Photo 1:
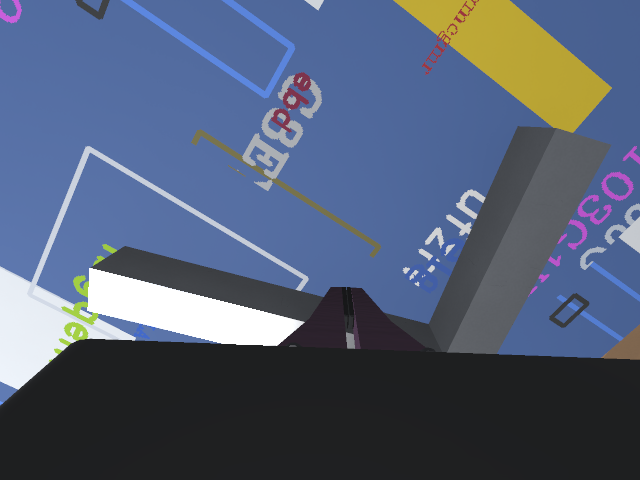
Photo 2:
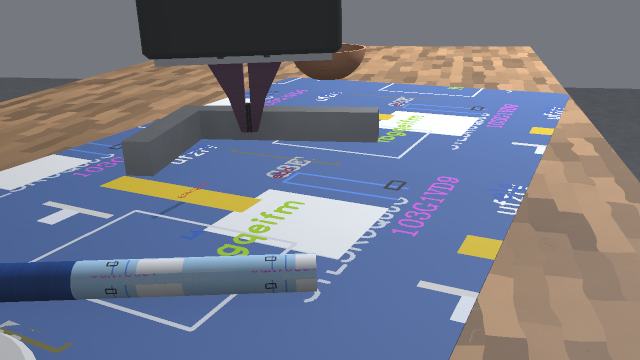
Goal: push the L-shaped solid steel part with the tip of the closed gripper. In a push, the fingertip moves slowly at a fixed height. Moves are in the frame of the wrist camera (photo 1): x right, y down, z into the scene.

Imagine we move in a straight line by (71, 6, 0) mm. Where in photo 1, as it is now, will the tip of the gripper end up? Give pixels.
(507, 306)

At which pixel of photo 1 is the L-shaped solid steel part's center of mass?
(365, 298)

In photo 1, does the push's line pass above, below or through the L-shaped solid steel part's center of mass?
Through it

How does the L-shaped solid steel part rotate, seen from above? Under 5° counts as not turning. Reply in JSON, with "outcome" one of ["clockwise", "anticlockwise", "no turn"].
{"outcome": "no turn"}
